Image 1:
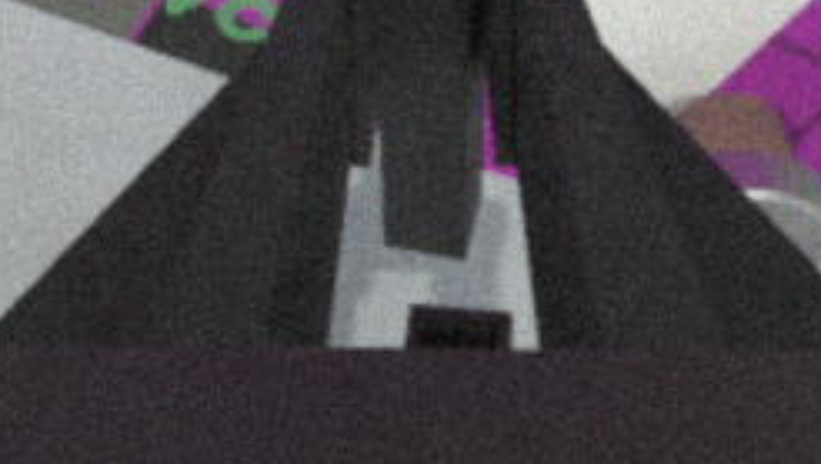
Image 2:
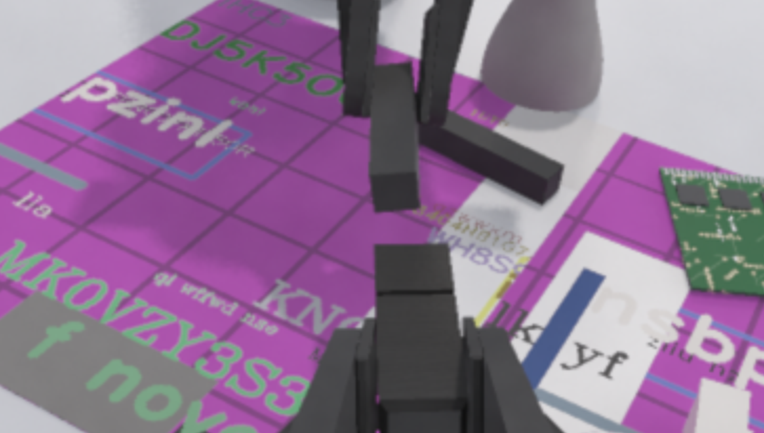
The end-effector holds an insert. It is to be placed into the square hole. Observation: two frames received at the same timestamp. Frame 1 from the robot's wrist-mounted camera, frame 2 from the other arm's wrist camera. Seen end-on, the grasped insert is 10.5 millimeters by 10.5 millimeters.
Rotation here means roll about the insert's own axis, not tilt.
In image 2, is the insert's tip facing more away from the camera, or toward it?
toward

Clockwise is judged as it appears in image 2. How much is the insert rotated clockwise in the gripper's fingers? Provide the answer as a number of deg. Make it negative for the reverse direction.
-13

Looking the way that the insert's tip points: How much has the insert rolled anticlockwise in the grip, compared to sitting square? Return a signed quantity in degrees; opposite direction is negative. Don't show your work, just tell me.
-13
